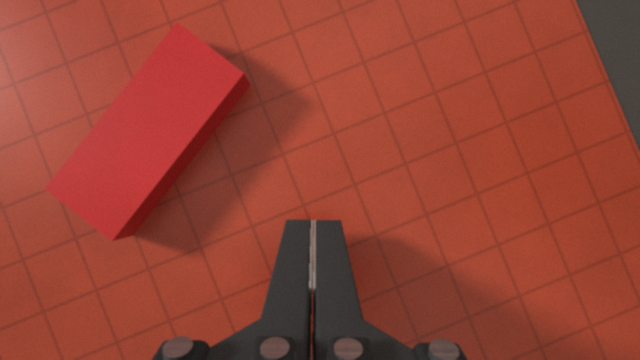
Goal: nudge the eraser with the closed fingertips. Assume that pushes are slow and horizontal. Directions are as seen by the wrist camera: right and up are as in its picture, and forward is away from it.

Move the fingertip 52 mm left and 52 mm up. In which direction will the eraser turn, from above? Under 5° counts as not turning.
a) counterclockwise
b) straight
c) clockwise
a

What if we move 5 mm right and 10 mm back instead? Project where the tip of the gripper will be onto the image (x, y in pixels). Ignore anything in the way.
(331, 261)
